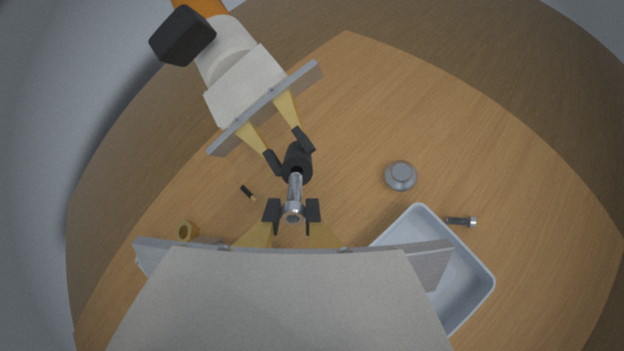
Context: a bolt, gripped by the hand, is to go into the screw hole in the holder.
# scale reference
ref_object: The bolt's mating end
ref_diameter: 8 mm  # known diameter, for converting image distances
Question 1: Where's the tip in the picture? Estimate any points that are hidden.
[295, 177]
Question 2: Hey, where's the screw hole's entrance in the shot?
[296, 172]
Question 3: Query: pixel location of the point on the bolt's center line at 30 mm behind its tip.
[292, 216]
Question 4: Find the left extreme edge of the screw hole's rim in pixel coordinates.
[289, 171]
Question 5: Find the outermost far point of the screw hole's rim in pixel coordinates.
[296, 178]
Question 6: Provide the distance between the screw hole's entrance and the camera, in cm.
14.2 cm
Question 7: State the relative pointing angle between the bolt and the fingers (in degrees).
19°
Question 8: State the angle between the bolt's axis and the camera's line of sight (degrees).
40°
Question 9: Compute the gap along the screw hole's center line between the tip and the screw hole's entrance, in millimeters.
12 mm
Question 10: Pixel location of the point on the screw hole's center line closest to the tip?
[295, 179]
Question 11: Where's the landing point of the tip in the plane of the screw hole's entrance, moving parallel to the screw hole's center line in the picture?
[296, 170]
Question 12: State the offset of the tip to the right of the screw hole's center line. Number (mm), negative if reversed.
0
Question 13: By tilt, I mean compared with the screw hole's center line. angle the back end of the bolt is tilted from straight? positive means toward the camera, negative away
-19°
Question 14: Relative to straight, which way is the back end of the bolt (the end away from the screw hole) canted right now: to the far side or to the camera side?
Far side
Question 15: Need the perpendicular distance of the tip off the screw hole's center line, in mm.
1 mm
